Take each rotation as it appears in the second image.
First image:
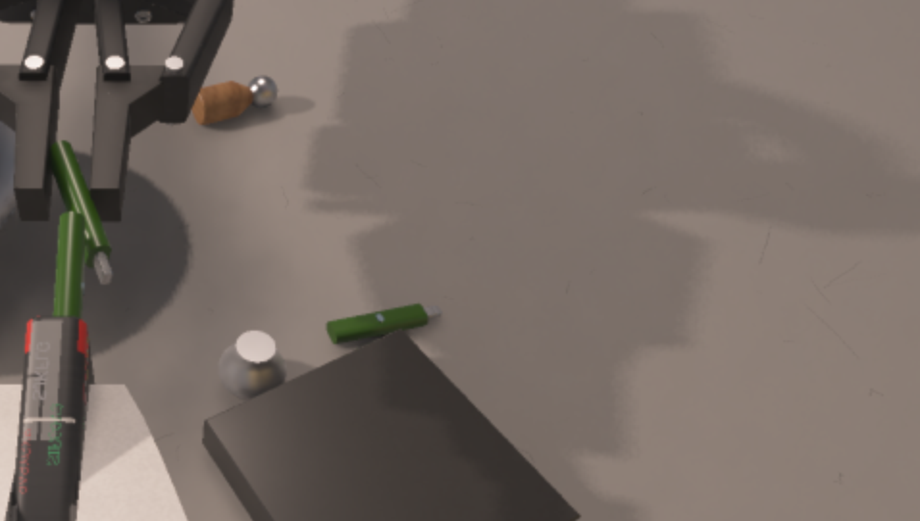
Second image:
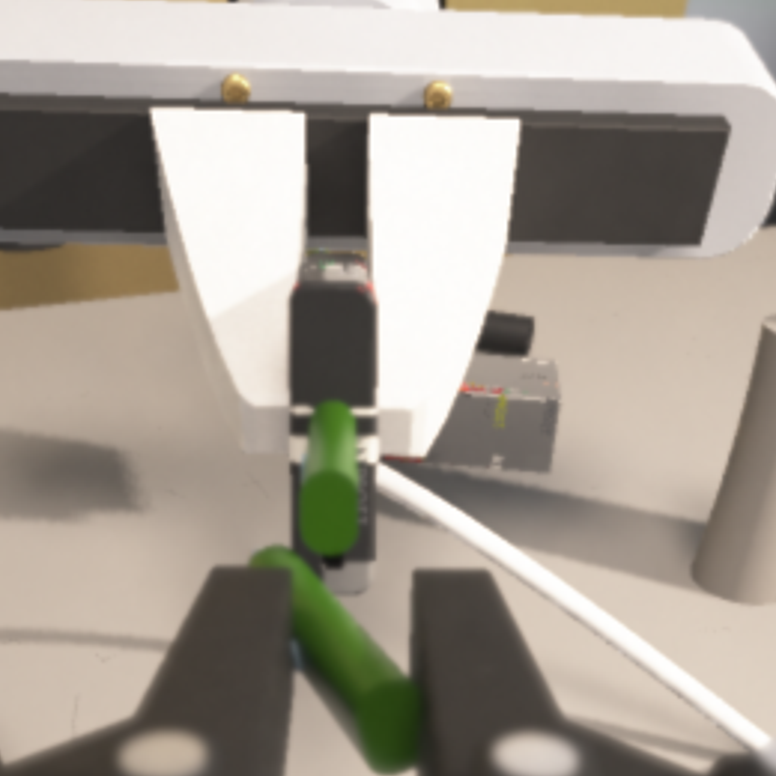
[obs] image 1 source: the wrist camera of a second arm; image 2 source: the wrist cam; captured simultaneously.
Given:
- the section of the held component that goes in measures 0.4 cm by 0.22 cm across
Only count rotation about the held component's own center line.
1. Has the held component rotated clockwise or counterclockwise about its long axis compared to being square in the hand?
counterclockwise
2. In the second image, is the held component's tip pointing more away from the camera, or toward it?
away
